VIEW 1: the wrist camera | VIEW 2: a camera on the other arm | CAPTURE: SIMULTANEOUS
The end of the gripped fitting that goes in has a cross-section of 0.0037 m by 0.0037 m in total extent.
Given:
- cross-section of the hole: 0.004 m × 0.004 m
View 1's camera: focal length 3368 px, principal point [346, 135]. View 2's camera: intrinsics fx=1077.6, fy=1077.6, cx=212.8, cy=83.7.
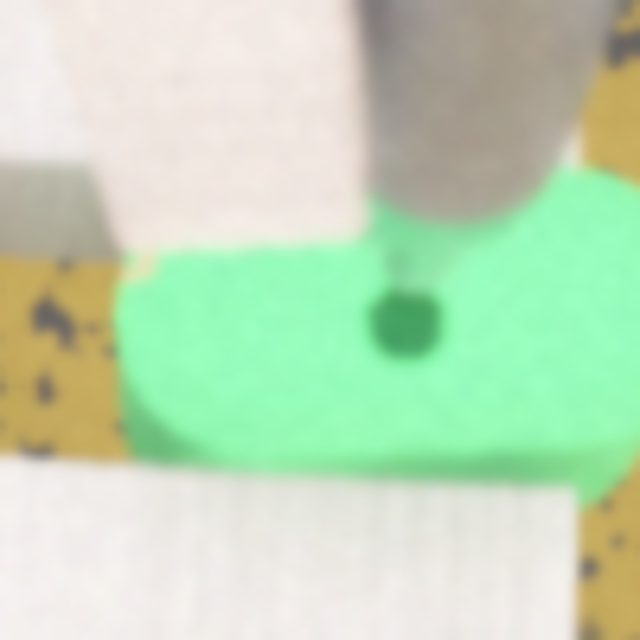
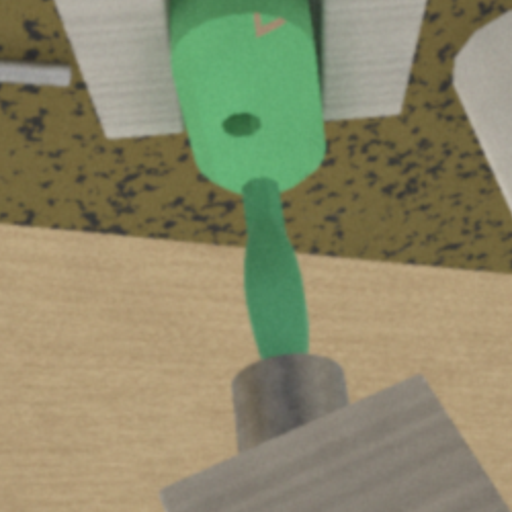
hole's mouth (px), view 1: [406, 323]
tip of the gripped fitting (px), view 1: [416, 255]
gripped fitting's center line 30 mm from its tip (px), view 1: [471, 36]
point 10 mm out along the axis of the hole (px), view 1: [421, 274]
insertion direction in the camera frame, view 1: [-0.05, 0.29, 0.96]
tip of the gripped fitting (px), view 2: [260, 187]
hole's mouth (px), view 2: [241, 125]
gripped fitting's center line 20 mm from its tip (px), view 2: [286, 372]
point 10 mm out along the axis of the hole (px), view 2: [247, 203]
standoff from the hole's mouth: 8.3 mm
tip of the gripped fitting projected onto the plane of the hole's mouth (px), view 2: [254, 123]
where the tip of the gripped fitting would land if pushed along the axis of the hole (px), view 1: [404, 296]
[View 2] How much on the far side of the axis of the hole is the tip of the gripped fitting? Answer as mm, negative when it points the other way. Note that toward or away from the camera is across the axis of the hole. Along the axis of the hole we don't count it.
-0.1
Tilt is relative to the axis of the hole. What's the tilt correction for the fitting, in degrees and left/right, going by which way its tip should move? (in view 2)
2° right
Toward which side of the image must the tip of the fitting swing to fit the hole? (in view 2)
Right
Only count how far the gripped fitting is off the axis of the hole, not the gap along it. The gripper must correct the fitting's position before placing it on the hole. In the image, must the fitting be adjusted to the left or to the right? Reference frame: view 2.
To the left
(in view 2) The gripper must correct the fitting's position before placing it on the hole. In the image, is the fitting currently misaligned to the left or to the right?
To the right
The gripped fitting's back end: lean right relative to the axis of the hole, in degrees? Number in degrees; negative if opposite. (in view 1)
0
